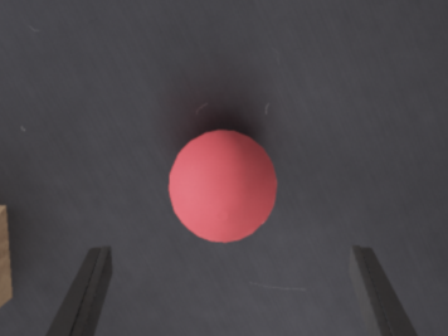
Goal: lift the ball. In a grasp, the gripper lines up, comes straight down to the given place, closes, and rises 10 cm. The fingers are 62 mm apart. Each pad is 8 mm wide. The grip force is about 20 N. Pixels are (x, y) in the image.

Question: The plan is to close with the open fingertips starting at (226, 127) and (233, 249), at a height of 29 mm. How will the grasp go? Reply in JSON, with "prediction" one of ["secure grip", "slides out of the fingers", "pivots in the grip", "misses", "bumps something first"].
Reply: {"prediction": "secure grip"}
